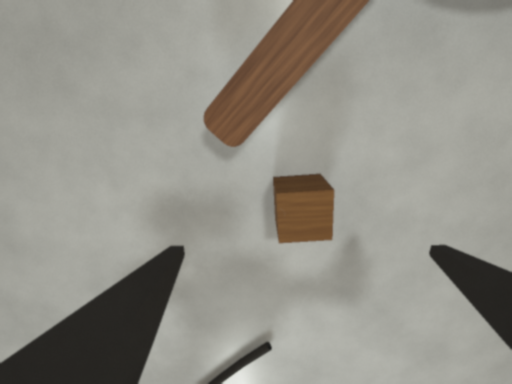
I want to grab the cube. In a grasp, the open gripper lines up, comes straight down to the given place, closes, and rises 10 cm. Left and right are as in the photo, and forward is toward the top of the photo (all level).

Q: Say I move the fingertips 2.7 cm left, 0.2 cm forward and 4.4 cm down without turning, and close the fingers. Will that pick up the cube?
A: Yes
